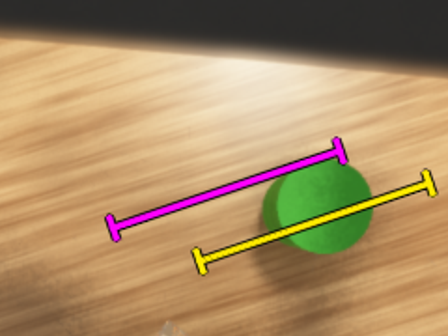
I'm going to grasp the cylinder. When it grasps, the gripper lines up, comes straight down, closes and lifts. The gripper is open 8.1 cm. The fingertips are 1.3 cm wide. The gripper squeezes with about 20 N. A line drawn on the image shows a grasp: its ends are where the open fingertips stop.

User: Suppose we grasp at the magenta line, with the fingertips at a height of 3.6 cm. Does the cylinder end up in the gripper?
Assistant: No
